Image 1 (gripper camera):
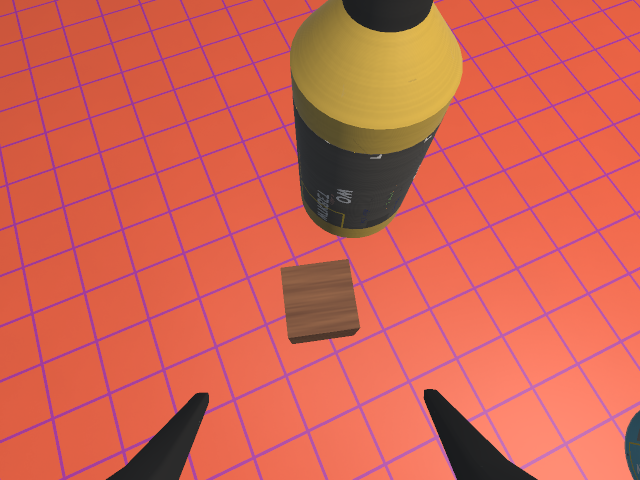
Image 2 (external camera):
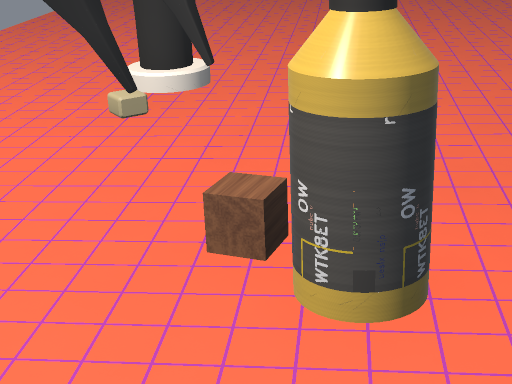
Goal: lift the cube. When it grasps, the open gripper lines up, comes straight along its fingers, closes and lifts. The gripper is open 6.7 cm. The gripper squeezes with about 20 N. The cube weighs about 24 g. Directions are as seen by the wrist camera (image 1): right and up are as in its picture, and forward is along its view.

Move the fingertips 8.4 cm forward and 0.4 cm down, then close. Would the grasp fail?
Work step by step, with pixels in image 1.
Open fingertips: [255, 340] and [382, 338]
Their height above the table: 0.8 cm
Way in: clear.
The fingers overlap it by 0.6 cm from their tips.
They only catch its edge, so the first finger pushes it aside.
Answer: Yes
